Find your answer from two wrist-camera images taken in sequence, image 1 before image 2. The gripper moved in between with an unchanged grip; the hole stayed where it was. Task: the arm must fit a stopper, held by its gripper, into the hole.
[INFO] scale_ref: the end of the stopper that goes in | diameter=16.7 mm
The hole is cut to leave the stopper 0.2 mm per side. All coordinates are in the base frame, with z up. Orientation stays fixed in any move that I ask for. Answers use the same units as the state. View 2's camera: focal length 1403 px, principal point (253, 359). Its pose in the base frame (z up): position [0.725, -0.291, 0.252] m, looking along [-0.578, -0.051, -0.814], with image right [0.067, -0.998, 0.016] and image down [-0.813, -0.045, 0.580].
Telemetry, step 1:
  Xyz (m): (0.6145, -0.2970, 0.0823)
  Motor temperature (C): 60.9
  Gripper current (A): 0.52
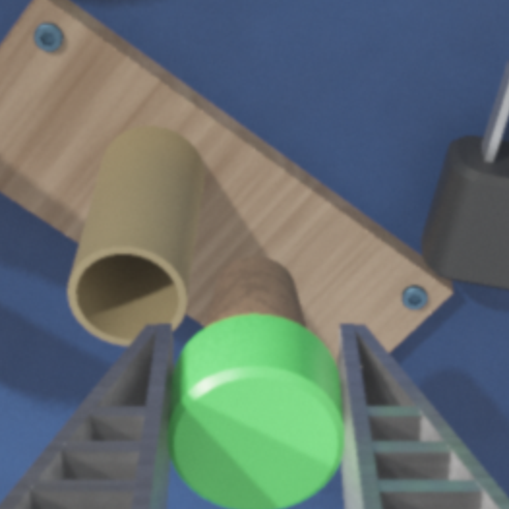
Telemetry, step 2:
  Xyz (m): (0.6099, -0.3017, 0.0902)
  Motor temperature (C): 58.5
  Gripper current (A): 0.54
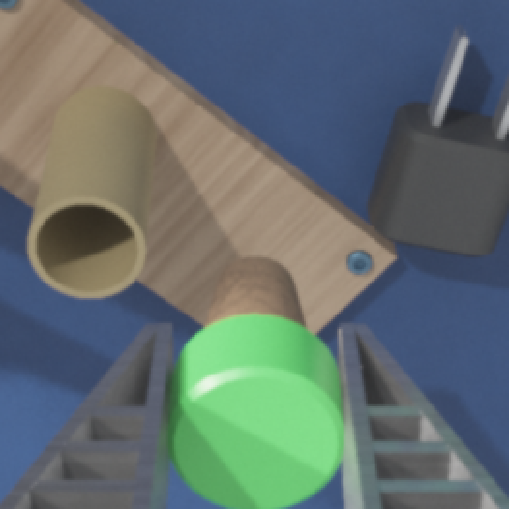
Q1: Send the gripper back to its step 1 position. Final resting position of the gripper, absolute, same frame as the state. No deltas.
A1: (0.6145, -0.2970, 0.0823)
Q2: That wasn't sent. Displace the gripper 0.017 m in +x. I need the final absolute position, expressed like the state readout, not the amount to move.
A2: (0.6269, -0.3017, 0.0902)
